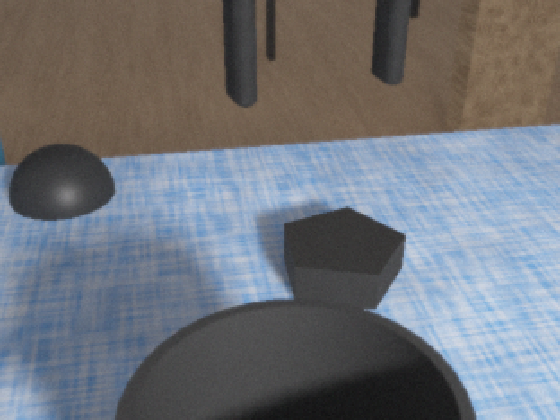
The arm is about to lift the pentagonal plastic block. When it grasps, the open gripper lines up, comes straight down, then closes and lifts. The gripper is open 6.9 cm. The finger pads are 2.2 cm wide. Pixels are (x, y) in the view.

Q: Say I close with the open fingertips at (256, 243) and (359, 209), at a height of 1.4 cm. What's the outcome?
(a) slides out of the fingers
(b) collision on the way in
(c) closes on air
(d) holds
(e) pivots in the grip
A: d
